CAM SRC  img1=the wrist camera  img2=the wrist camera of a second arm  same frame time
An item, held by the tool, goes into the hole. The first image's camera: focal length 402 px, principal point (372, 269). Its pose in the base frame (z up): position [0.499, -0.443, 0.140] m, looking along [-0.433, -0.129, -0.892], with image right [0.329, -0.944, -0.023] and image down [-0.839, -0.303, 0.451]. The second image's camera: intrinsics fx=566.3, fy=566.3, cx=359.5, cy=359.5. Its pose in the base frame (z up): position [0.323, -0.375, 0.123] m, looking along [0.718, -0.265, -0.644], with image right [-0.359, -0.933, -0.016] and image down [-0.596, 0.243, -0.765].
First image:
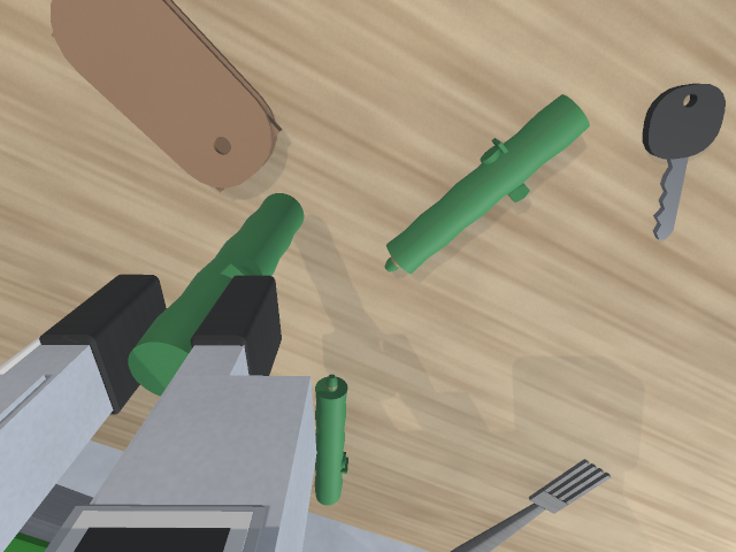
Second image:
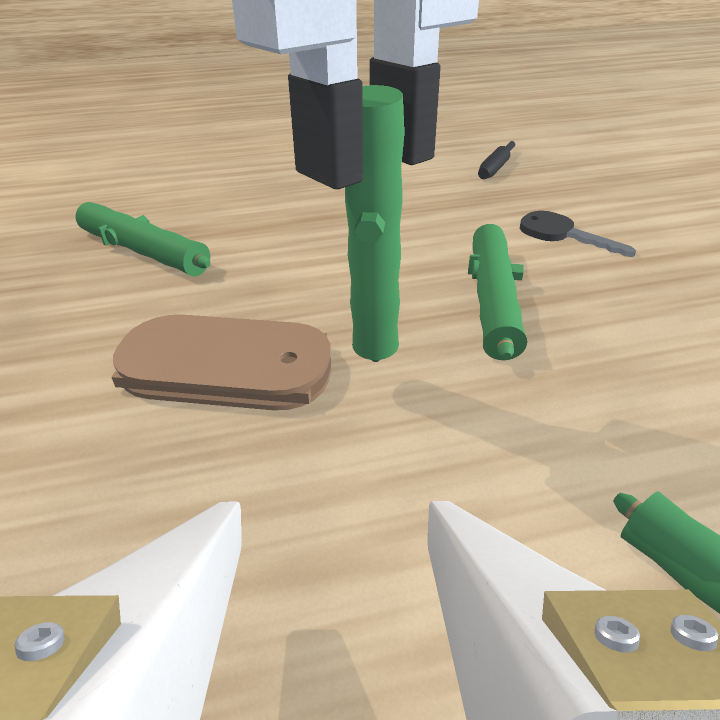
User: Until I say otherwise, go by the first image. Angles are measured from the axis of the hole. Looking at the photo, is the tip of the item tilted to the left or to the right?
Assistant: To the right.

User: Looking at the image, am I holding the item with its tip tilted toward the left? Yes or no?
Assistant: No

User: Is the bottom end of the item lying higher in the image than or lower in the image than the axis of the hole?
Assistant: Lower

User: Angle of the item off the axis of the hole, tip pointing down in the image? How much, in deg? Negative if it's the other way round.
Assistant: -3

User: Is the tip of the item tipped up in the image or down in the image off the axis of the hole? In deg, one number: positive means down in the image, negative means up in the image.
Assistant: -3
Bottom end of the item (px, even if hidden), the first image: (287, 207)
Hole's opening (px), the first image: (222, 145)
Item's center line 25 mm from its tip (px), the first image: (264, 238)
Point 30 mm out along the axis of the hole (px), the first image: (179, 166)
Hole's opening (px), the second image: (288, 357)
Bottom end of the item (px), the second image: (375, 359)
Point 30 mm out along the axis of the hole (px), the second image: (277, 275)
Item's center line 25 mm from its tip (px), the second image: (374, 294)
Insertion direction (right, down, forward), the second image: [0.02, 0.77, 0.64]
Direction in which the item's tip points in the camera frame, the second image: [0.03, 0.72, 0.69]
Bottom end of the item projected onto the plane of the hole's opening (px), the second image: (375, 361)
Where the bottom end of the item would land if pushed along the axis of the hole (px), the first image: (288, 206)

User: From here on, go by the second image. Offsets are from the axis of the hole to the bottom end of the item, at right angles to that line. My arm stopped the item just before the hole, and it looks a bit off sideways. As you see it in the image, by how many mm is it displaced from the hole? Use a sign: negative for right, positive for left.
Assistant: -27.3 mm

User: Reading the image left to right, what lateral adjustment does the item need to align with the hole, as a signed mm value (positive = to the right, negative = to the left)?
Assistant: -27.3 mm
